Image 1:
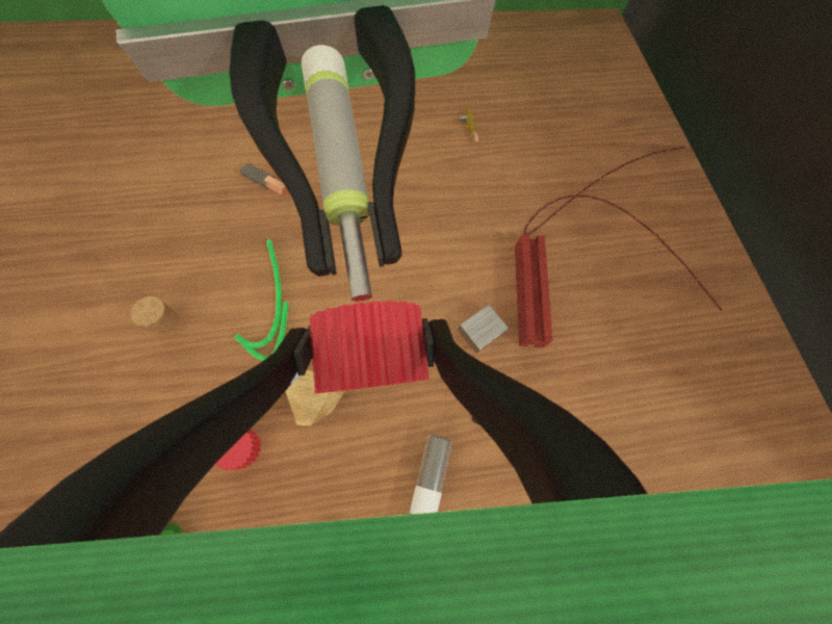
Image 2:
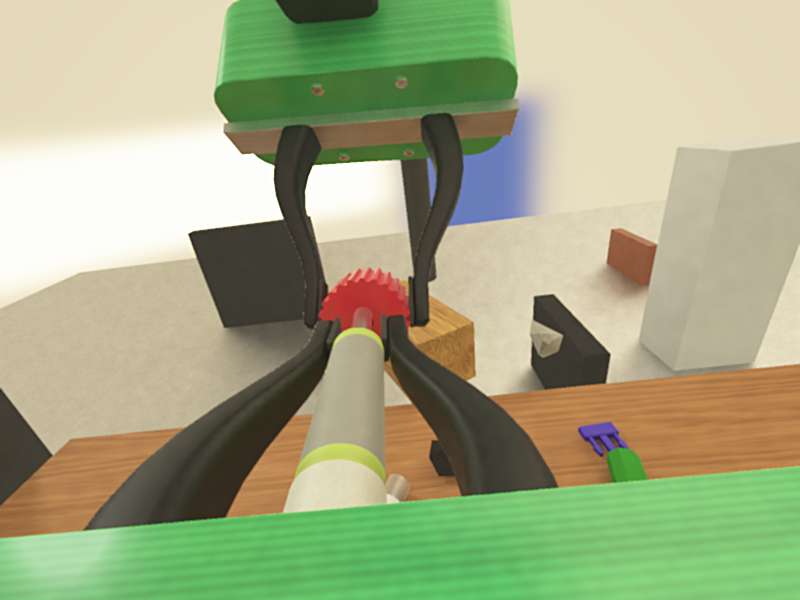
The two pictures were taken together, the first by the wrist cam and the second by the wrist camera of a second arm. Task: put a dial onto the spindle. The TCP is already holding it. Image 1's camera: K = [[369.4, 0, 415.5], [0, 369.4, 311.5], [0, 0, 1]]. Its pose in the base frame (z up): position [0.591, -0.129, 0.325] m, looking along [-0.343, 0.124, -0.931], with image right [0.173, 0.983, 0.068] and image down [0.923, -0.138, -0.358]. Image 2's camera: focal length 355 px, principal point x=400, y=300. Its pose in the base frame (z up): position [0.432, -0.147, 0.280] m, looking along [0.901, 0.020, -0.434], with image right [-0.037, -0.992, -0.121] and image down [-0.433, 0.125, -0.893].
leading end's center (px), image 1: x=366, y=313
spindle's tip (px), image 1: x=361, y=297
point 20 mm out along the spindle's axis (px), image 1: x=372, y=362
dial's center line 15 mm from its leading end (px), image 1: x=371, y=361
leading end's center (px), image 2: x=364, y=322
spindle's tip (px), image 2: x=363, y=315
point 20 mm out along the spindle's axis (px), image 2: x=365, y=298
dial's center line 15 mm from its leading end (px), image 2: x=368, y=310
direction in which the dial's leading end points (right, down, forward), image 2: [-0.02, 0.27, -0.96]
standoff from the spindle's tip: 4 mm
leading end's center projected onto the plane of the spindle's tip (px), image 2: x=363, y=326
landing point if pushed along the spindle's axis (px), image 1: x=364, y=301
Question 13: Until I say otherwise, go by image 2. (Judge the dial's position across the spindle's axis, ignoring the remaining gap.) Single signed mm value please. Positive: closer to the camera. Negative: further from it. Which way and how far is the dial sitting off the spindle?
-4
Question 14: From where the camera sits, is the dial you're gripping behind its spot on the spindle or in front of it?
Behind
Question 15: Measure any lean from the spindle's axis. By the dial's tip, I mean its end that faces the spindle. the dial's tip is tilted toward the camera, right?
yes
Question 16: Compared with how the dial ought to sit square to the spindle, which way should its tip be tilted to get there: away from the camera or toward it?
Away from the camera
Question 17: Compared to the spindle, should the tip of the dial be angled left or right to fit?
Right.
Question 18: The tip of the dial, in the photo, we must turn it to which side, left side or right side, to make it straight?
right
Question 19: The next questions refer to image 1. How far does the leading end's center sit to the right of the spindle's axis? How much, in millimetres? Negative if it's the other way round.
1
